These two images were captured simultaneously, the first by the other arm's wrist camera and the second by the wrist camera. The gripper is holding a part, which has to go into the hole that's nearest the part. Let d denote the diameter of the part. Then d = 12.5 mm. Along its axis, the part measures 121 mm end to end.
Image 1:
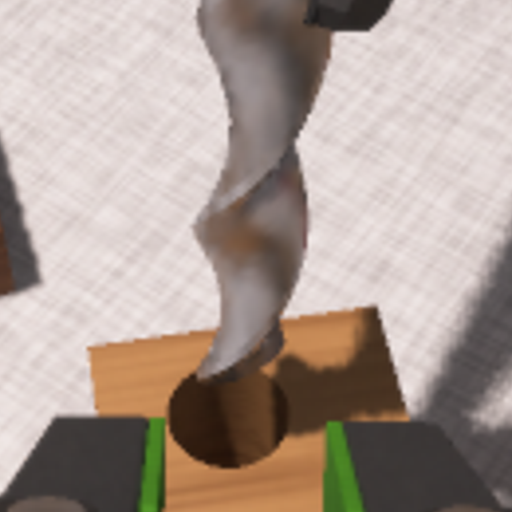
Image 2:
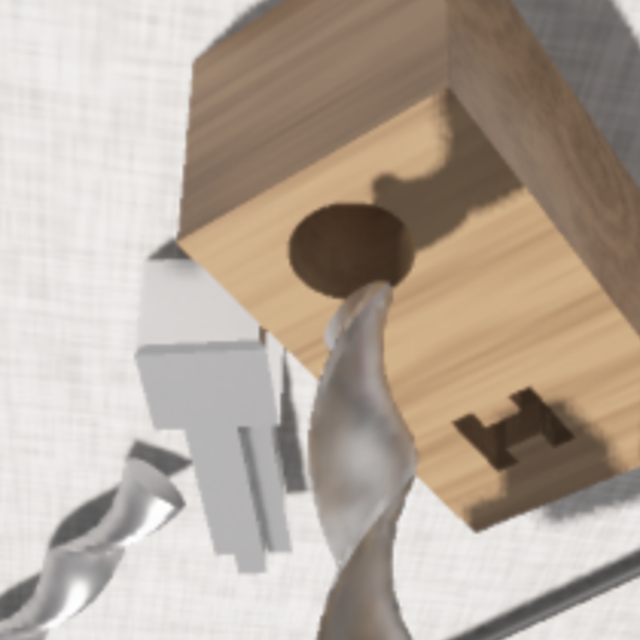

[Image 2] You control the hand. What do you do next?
Move the part 0.14 cm away from the viewer. Then push it straight in.
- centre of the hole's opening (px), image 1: x=228, y=414
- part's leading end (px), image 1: x=240, y=356
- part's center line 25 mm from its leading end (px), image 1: x=249, y=232
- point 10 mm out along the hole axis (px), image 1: x=228, y=372
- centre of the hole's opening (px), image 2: x=351, y=252
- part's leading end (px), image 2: x=358, y=316
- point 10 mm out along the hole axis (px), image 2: x=351, y=311
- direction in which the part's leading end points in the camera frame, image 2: [-0.03, -0.86, 0.51]
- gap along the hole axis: 1.22 cm
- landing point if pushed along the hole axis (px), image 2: x=359, y=243
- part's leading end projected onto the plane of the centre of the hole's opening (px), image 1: x=239, y=408
